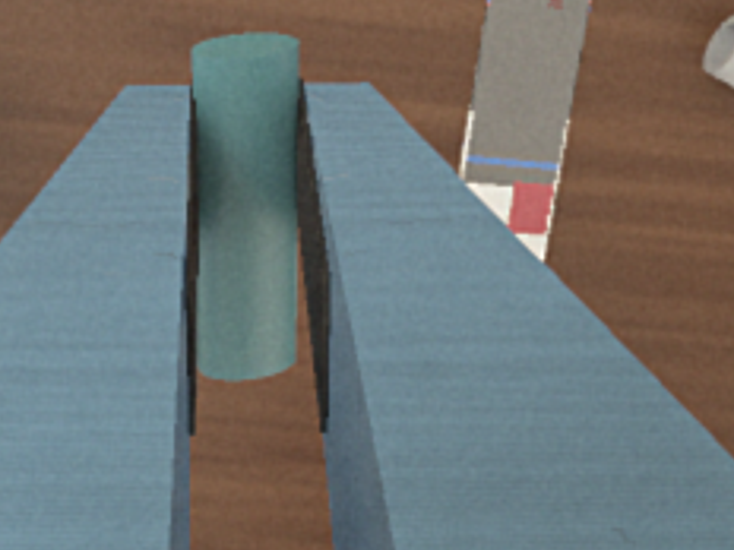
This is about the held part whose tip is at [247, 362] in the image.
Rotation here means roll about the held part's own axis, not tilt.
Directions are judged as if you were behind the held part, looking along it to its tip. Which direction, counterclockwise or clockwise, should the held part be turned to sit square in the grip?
clockwise

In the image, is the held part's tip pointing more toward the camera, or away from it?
away

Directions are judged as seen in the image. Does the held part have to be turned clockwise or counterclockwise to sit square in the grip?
clockwise
